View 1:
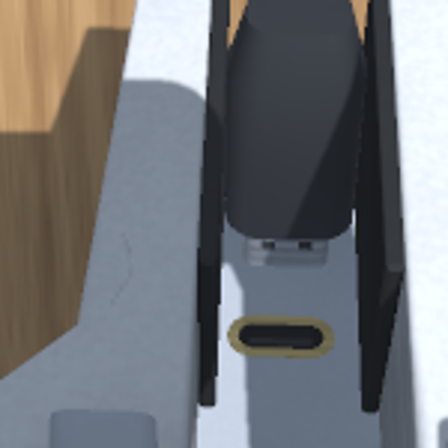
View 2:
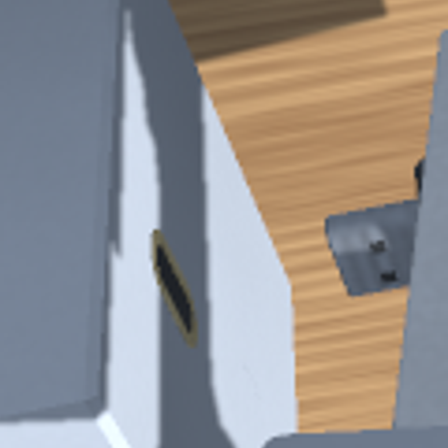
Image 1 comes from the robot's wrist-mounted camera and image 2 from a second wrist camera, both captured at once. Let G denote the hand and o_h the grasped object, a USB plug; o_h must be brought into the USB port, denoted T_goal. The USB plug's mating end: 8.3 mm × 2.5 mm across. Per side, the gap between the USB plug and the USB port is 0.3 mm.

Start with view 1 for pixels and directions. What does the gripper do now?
It's lined up and straight, so slide it straight in.
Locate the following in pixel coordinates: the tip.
(285, 258)
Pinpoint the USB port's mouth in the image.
(280, 336)
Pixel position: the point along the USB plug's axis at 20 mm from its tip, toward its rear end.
(294, 109)
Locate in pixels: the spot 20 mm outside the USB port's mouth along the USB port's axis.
(288, 201)
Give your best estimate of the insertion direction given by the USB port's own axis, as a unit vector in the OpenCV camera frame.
[-0.02, 0.80, 0.61]
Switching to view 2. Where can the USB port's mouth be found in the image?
(174, 289)
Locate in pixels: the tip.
(337, 257)
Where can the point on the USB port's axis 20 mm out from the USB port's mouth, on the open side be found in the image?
(445, 235)
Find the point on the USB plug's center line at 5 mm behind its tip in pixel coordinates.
(405, 244)
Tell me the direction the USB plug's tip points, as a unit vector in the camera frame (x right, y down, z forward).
[-0.98, 0.20, 0.01]
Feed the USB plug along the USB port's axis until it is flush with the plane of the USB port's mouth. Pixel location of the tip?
(174, 290)
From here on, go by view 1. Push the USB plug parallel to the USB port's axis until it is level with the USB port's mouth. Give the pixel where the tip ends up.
(280, 336)
